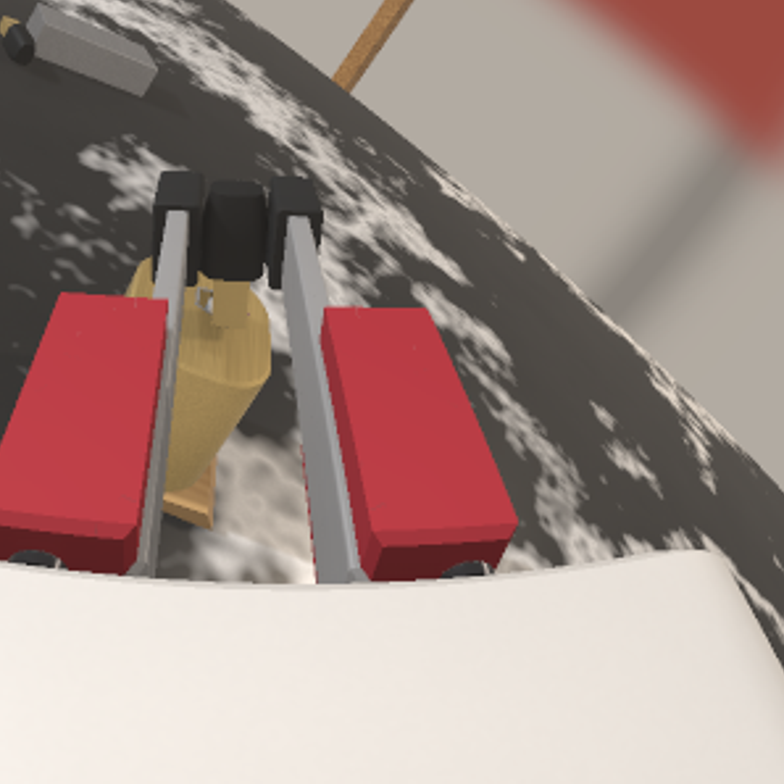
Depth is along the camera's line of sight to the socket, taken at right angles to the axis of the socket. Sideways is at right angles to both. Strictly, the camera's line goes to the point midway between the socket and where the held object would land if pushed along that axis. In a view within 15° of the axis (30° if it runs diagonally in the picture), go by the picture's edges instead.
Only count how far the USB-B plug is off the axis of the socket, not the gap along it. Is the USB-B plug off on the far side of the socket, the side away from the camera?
No
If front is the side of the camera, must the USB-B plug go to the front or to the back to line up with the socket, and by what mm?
To the back, 5.5 mm.
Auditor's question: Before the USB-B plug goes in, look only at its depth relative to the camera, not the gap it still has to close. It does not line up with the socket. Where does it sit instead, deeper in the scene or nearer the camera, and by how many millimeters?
Nearer the camera, 5.5 mm
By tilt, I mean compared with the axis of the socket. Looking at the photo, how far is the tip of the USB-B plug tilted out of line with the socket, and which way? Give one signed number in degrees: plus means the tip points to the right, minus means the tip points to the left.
21.4°
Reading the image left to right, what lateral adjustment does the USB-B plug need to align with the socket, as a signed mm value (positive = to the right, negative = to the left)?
-3.9 mm
